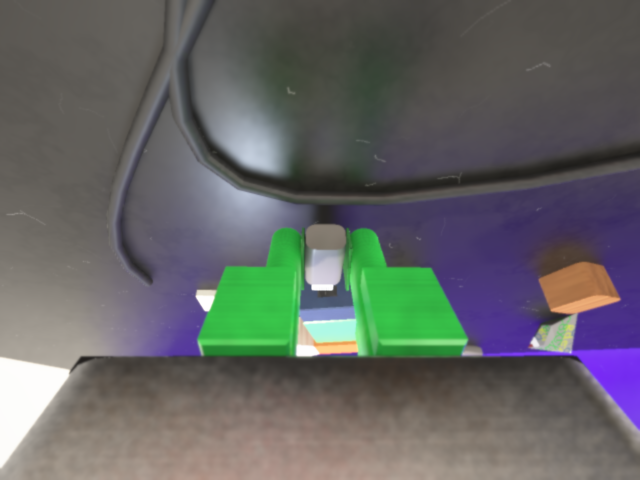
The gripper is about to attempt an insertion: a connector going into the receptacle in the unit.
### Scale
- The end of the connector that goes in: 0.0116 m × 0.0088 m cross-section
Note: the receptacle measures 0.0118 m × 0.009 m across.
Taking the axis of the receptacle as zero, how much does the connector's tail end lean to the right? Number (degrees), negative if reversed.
9
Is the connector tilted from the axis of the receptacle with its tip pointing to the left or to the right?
left
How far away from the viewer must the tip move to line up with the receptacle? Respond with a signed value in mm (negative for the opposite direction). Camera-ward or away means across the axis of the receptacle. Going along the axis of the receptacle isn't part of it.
-1
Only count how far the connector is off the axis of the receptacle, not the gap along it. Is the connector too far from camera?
Yes
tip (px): (321, 284)
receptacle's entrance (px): (327, 291)
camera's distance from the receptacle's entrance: 19.2 cm
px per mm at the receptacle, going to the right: 1.7
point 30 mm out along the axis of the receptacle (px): (320, 270)
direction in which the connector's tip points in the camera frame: [-0.03, 0.51, 0.86]
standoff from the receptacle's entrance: 9 mm
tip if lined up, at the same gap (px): (325, 285)
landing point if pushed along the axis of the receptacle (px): (324, 290)
